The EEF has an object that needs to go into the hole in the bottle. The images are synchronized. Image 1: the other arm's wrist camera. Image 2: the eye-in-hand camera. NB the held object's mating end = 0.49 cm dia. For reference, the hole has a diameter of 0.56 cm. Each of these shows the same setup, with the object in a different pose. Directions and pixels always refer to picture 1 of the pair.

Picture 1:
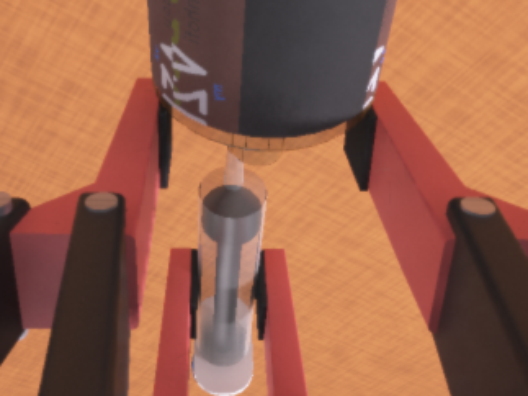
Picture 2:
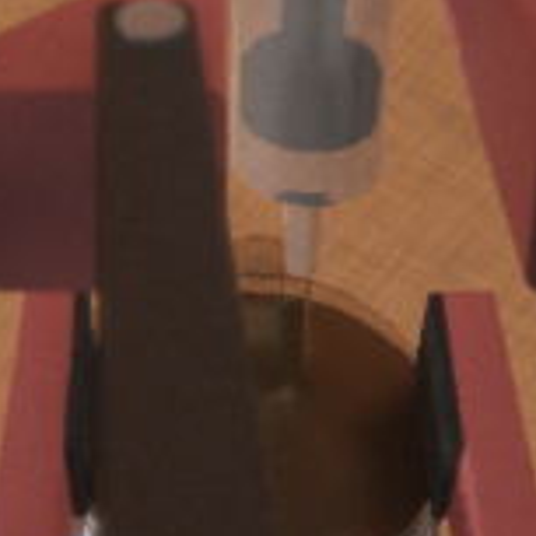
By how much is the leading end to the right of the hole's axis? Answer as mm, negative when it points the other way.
-5.1
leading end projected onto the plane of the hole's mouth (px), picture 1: (235, 147)
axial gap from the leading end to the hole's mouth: 0.2 mm

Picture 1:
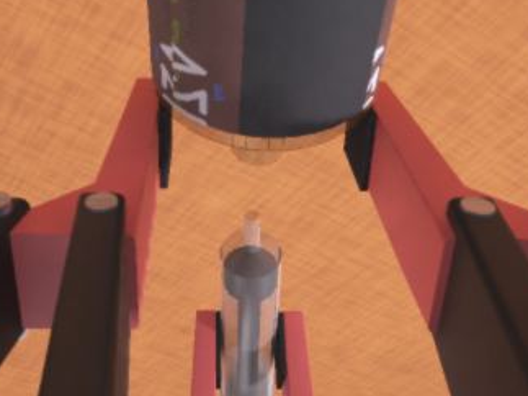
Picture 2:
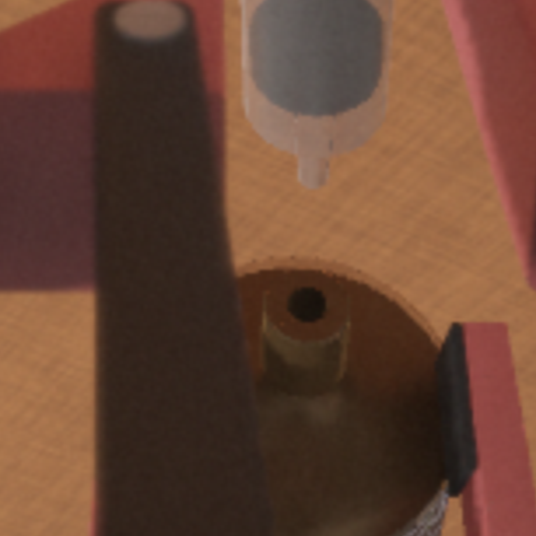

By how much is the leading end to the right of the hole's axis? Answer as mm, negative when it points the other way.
0.0

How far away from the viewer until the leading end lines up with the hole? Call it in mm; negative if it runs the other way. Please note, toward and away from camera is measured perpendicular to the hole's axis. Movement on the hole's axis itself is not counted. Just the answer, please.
-1.6
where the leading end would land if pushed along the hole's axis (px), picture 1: (257, 144)
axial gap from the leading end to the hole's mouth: 25.6 mm
